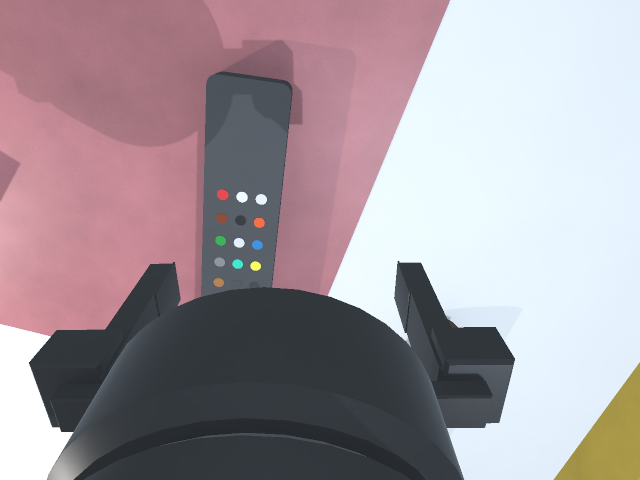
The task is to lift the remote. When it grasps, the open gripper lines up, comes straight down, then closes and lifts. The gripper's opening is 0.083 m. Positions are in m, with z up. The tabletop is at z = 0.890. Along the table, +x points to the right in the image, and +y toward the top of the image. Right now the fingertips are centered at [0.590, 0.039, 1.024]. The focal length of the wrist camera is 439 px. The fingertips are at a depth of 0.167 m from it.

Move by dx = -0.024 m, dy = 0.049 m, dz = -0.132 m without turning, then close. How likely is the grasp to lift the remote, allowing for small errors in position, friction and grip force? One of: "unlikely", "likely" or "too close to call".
likely
